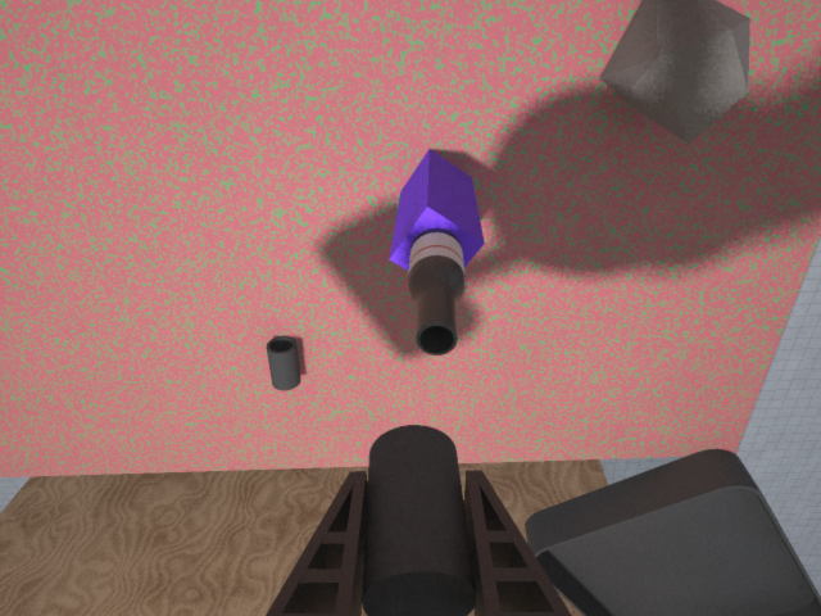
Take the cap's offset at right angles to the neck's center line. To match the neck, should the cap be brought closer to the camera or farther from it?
Farther

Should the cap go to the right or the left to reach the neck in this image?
The right

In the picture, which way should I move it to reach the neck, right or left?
right

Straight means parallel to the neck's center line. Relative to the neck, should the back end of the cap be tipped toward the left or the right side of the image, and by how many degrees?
Toward the left side, 4 degrees
